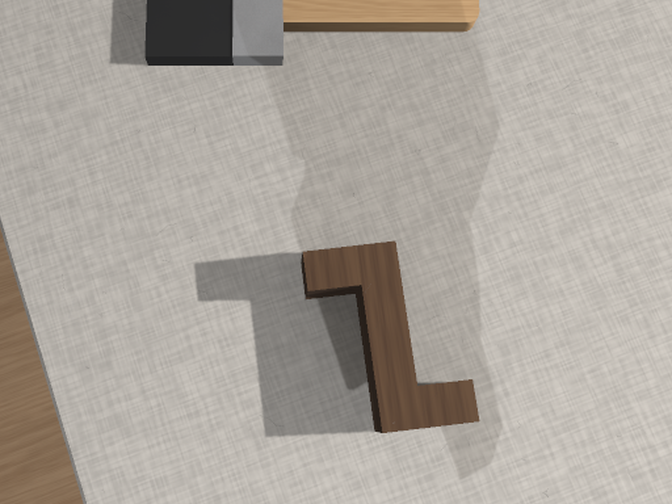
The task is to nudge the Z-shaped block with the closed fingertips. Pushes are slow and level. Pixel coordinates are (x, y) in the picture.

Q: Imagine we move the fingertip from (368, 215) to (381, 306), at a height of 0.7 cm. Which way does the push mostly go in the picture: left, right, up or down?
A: down

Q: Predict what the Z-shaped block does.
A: It slides along with almost no turn.
